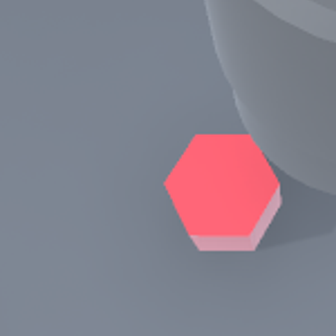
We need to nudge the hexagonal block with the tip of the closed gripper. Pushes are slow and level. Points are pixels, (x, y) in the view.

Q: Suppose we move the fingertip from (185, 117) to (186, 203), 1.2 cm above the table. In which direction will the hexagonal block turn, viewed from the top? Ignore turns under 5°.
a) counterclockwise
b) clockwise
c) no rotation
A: a
